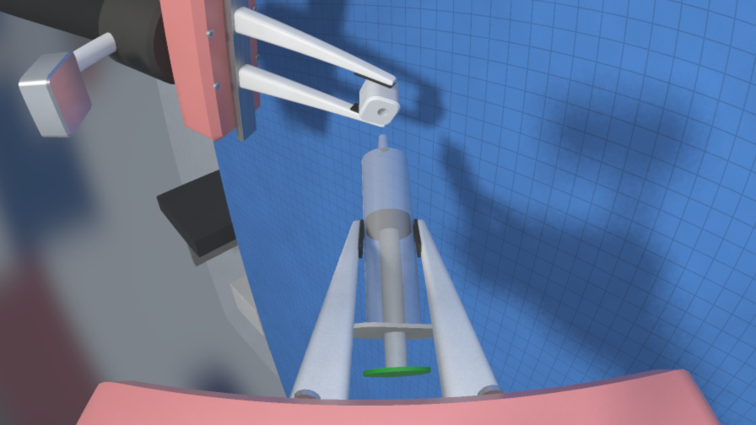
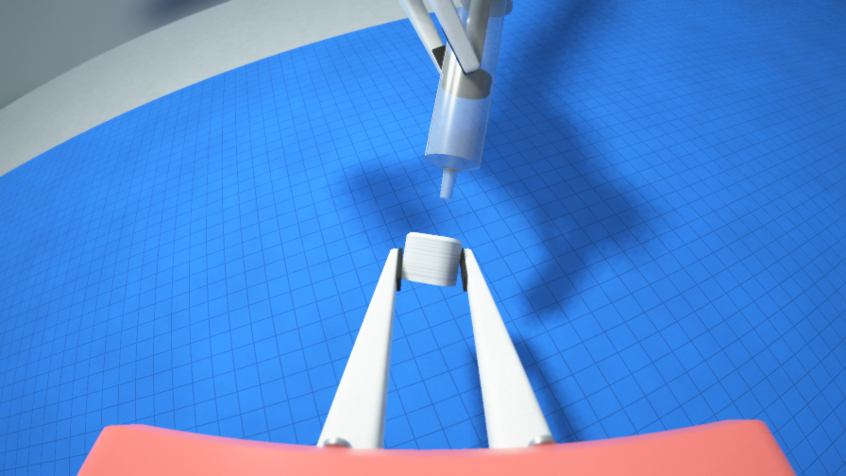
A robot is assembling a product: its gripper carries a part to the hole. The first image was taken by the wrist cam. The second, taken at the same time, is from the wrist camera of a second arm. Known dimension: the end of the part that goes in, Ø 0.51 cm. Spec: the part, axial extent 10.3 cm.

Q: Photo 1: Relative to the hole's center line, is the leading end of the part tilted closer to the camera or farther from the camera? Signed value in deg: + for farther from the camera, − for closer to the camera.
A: -2.3

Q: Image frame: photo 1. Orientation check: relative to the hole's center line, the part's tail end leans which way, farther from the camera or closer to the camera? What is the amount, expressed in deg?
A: 2.3 deg farther

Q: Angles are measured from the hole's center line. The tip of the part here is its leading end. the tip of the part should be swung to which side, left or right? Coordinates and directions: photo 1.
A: right

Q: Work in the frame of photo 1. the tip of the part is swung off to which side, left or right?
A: left

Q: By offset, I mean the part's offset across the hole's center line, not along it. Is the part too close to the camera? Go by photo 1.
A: No.

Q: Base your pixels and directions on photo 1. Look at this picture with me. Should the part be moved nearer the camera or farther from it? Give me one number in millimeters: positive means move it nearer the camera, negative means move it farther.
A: +2.1 mm

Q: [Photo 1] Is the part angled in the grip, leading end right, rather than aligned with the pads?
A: no
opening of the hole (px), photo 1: (383, 112)
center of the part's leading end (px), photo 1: (383, 137)
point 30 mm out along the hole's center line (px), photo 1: (384, 163)
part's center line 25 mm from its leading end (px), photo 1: (386, 183)
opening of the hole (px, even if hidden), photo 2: (433, 236)
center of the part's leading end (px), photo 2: (445, 198)
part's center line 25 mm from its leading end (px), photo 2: (457, 131)
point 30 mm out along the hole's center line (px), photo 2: (446, 152)
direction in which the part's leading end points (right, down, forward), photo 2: [-0.19, 0.98, -0.06]
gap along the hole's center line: 13.6 mm
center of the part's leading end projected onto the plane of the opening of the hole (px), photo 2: (439, 236)
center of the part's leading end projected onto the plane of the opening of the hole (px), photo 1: (382, 115)
